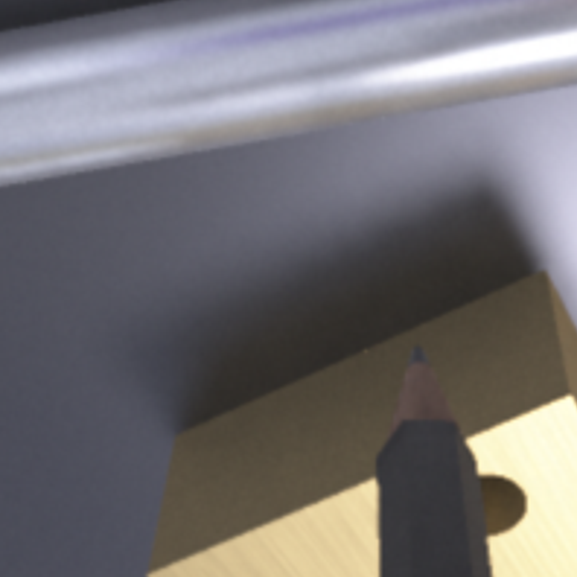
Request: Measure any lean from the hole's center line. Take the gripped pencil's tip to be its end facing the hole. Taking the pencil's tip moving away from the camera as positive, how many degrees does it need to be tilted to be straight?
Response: -4°
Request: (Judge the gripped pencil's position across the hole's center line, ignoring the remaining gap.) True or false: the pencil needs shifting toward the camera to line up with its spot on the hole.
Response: False
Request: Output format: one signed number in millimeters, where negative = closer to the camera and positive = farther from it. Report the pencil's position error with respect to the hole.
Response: -27.6
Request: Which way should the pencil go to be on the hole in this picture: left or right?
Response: right
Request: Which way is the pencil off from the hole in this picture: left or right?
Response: left
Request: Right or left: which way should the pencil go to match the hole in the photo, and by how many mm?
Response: Right, 6.9 mm
